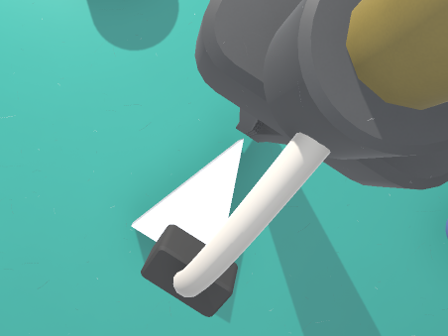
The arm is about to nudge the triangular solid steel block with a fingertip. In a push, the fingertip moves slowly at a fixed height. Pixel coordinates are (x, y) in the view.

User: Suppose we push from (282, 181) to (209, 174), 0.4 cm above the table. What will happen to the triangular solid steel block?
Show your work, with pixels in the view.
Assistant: In the view, it goes mostly left.
The center of mass is at (195, 212).
The push's line passes above the center of mass.
Pushing left, above the center of mass, turns it counterclockwise.
Answer: It slides, and turns counterclockwise by about 30° (seen from above).
